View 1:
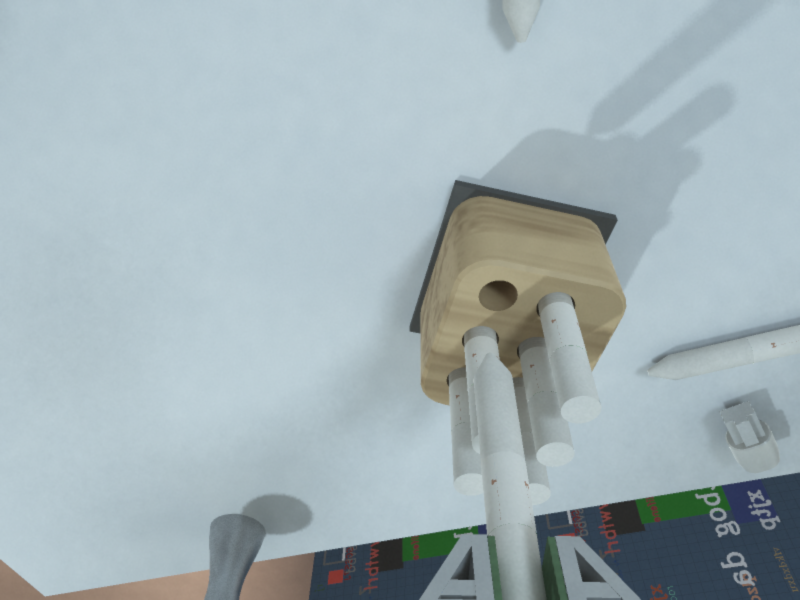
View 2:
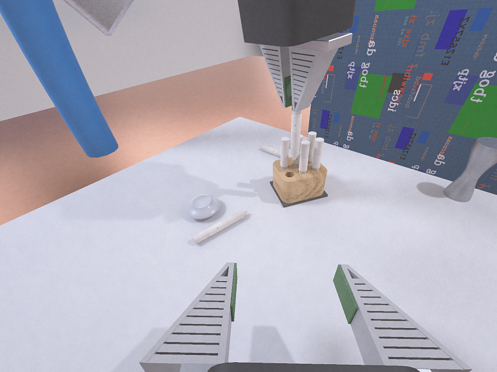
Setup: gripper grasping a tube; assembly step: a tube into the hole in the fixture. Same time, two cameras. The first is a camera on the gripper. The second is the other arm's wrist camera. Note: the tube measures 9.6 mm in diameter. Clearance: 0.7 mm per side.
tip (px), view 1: (490, 356)
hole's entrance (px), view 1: (498, 295)
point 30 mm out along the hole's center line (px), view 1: (509, 370)
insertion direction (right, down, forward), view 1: [0.02, -0.62, 0.79]
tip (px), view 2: (294, 159)
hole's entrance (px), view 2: (289, 174)
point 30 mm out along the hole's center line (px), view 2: (290, 152)
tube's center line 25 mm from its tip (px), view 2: (295, 139)
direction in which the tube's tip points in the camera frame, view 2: [0.09, 0.75, 0.65]
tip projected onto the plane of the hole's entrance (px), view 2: (293, 175)
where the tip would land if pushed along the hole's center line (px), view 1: (483, 303)
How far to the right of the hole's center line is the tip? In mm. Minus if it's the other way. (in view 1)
-4.3
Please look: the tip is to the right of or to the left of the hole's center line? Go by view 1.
left
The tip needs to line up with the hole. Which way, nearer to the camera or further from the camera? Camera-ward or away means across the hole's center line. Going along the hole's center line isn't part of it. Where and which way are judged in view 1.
nearer
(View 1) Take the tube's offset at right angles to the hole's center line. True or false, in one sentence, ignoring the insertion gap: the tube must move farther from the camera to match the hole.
False, it must not move farther from the camera.
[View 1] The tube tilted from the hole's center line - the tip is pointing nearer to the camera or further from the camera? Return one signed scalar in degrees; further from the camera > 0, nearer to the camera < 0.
+1
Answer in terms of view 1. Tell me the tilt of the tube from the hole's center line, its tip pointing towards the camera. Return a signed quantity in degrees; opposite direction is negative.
-1
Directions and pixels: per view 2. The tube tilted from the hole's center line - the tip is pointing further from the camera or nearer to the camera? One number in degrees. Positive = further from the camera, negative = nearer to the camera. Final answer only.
0
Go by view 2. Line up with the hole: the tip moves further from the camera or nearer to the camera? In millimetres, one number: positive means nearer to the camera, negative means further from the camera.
-1.4
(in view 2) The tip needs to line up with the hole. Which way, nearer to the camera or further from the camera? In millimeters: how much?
1.4 mm further
